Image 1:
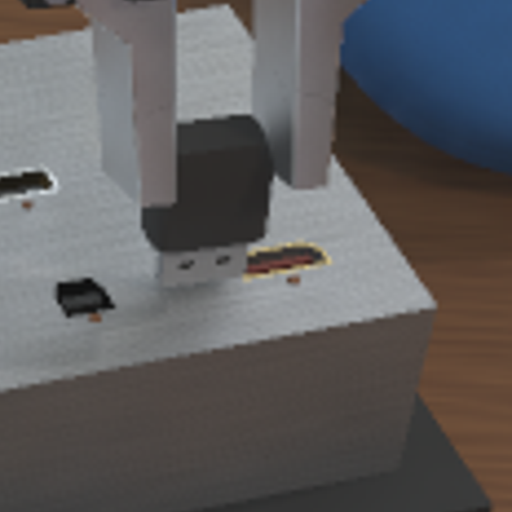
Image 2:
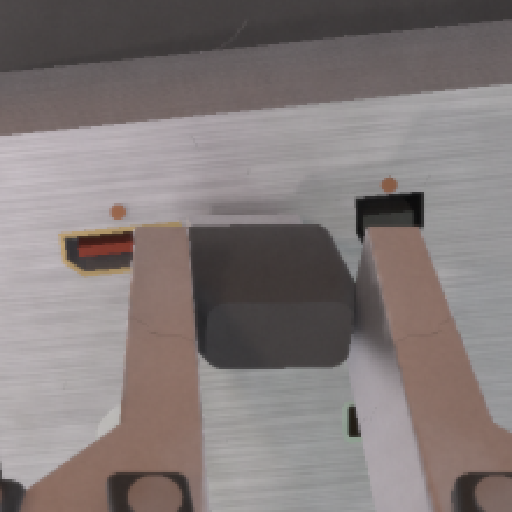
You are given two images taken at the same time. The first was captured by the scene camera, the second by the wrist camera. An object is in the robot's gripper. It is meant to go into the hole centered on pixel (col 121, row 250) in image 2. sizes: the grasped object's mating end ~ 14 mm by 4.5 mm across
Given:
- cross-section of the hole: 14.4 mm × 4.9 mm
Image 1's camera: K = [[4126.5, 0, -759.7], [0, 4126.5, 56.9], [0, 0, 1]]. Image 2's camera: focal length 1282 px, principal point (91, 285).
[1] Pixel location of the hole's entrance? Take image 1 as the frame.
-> (279, 259)
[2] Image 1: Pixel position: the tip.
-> (198, 274)
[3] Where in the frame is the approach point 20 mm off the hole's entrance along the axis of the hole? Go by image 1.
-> (298, 167)
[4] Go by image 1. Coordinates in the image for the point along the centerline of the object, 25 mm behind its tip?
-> (211, 152)
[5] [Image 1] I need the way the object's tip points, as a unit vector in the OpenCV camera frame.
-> [0.05, 0.80, 0.60]
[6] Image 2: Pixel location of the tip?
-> (241, 230)
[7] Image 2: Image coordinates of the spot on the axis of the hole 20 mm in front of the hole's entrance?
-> (125, 310)
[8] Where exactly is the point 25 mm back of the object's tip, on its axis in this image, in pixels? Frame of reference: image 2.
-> (273, 320)
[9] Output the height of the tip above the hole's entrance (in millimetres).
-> 2 mm
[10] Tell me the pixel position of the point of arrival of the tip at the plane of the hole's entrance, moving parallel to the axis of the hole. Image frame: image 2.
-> (239, 225)
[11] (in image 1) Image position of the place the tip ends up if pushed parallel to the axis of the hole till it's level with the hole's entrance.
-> (196, 283)
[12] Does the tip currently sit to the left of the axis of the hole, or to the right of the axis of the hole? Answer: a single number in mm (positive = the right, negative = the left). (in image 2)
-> 15
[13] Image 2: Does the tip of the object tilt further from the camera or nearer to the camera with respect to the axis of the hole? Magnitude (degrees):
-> Nearer, 4°
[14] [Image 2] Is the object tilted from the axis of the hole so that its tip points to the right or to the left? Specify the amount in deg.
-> Left, 1°
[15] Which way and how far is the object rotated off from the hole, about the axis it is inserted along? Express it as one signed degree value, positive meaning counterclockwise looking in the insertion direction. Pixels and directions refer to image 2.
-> -6°
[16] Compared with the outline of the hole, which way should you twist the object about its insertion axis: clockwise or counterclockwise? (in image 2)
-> Twist it counterclockwise.
